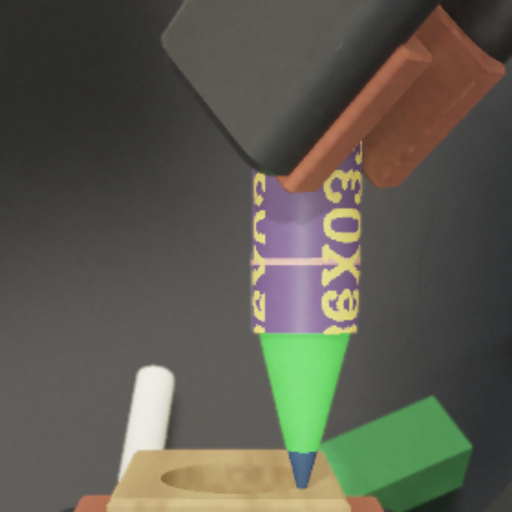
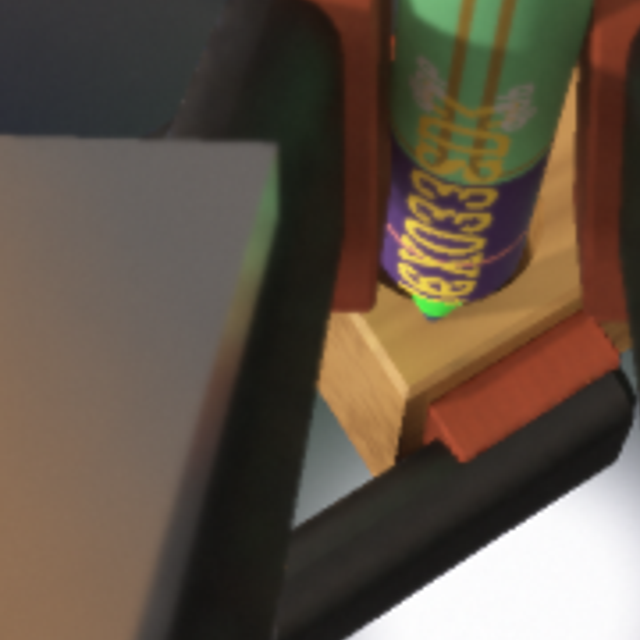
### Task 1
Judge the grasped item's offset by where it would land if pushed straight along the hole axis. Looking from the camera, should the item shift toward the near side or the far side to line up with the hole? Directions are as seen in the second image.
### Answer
Far side
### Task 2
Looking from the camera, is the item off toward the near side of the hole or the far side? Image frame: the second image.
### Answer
Near side
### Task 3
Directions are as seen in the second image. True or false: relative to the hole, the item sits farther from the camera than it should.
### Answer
False
